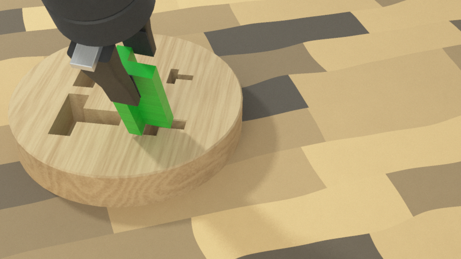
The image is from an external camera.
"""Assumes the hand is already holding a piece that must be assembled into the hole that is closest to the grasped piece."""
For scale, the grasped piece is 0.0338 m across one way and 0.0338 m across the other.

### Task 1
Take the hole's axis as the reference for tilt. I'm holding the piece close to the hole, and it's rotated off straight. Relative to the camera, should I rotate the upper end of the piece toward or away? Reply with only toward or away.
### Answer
away

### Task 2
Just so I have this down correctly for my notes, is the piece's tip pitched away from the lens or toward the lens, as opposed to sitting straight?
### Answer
Away

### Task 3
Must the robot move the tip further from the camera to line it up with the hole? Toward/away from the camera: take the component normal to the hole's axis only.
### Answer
Yes

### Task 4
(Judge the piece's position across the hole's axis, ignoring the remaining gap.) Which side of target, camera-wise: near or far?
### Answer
Near.

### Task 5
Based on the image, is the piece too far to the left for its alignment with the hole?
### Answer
Yes

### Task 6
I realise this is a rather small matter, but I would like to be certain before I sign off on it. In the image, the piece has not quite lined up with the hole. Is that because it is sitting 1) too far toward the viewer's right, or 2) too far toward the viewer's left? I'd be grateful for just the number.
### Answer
2

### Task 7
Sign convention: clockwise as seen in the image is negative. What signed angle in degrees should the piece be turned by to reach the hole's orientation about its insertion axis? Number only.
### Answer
6.6

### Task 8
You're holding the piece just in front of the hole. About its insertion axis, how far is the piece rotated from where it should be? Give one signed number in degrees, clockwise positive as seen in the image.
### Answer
+6.6°
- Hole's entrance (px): [166, 123]
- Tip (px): [153, 119]
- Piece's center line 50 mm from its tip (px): [142, 93]
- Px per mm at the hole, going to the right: 1.1
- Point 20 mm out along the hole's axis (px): [164, 105]
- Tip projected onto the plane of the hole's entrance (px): [154, 128]
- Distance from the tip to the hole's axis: 12.6 mm
